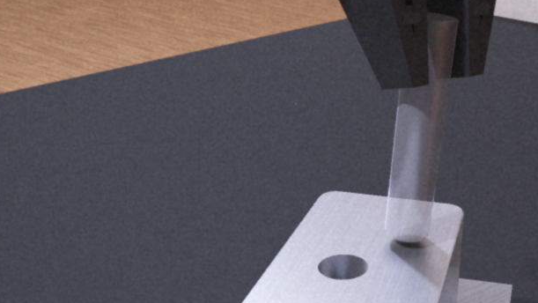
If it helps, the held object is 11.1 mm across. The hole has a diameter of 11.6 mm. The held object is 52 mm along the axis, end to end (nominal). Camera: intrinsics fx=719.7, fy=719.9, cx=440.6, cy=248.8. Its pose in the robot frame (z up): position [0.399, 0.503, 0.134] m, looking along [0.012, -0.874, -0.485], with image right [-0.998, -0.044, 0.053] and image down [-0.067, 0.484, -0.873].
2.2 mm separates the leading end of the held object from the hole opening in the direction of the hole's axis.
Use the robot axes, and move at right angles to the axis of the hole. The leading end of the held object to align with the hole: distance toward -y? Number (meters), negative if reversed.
-0.0144

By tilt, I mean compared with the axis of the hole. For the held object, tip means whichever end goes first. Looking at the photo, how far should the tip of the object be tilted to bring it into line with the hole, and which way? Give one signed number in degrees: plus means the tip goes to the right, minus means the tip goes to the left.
5°

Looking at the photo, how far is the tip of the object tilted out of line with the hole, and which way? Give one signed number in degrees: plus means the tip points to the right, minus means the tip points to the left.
-5°

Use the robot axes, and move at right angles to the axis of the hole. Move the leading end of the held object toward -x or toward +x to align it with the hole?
+x

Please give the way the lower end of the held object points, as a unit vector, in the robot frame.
[0.07, 0.05, -1.00]

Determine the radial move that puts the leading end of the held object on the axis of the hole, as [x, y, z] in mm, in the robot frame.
[13.4, 14.4, 0.0]

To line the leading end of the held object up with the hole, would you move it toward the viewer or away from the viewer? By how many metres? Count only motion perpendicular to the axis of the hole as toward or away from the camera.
toward, 0.0127 m

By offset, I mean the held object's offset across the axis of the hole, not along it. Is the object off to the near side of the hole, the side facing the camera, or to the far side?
far

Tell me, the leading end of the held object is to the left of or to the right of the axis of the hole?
right

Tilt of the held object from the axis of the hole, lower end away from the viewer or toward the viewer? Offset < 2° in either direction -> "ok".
toward

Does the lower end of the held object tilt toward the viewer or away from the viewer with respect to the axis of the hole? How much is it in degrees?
toward, 3°
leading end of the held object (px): (406, 233)
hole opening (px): (343, 266)
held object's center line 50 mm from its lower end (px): (431, 24)
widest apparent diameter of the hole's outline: 50 px
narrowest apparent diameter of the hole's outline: 25 px
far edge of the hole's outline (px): (344, 254)
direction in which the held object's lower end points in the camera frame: [-0.13, 0.89, 0.44]
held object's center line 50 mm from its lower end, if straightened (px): (413, 25)
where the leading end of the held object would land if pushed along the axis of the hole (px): (406, 241)
